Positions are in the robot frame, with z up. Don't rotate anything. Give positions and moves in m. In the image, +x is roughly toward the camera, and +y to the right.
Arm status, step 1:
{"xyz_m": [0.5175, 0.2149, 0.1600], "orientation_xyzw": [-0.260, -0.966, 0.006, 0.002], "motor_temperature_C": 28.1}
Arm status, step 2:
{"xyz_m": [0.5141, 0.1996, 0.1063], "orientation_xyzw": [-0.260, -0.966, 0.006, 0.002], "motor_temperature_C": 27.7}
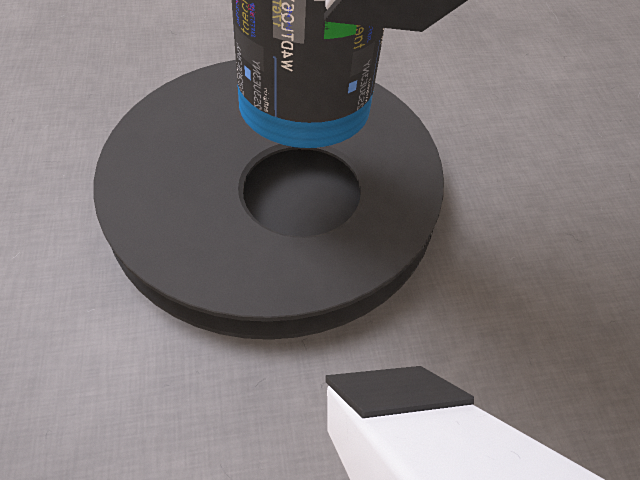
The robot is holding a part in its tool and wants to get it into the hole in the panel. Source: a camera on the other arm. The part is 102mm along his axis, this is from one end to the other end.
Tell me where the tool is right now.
[0.5141, 0.1996, 0.1063]
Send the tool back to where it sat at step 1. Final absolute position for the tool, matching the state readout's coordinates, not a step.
[0.5175, 0.2149, 0.1600]
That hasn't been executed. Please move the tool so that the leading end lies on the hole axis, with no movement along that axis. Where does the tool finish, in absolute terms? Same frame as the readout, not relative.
[0.5178, 0.1995, 0.1063]
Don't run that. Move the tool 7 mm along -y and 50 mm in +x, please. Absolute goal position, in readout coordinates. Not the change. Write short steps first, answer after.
Now at [0.5141, 0.1996, 0.1063]
Move by [0.0500, -0.0070, 0.0000]
x: 0.5141 + 0.0500 = 0.5641
y: 0.1996 - 0.0070 = 0.1926
z: 0.1063 + 0.0000 = 0.1063
Answer: [0.5641, 0.1926, 0.1063]
